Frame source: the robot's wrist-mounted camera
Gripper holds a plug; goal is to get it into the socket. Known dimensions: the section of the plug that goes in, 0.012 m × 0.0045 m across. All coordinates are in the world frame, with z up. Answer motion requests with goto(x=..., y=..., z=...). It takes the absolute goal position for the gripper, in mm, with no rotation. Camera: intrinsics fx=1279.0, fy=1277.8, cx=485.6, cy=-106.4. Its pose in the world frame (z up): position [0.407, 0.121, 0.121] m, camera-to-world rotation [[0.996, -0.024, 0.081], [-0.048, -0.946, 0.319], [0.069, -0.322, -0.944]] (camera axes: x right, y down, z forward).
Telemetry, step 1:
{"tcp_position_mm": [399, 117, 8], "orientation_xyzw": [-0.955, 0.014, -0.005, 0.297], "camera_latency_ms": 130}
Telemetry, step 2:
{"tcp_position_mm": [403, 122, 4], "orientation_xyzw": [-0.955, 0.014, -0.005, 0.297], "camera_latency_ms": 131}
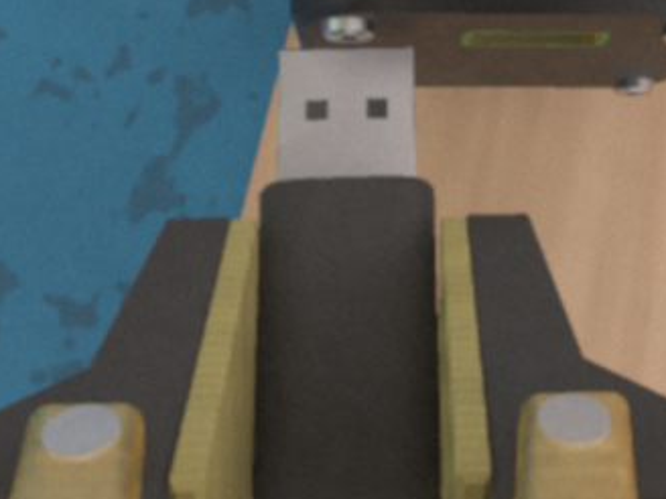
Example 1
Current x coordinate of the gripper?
403 mm
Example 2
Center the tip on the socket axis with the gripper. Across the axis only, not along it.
goto(x=420, y=121, z=4)
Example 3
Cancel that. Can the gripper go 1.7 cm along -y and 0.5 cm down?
goto(x=403, y=105, z=-1)
